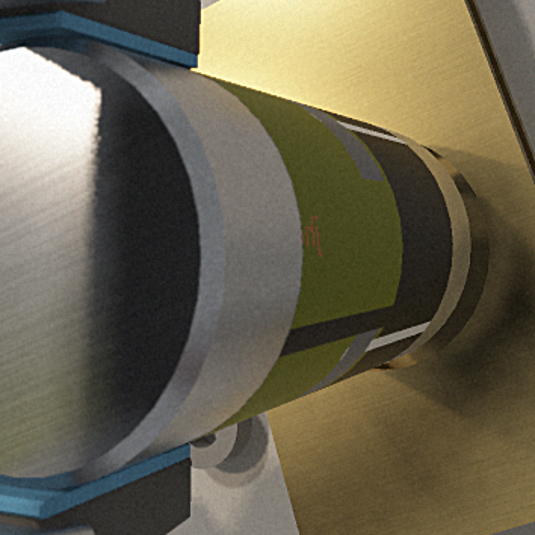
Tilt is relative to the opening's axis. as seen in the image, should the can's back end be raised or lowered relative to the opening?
it should be raised.

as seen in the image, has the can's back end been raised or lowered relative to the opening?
it's been lowered.

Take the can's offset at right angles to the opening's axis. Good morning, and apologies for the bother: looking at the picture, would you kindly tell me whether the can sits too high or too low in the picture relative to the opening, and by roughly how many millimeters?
Too high, by 1.3 mm

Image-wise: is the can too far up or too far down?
Too far up

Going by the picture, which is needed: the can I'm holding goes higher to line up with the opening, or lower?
lower
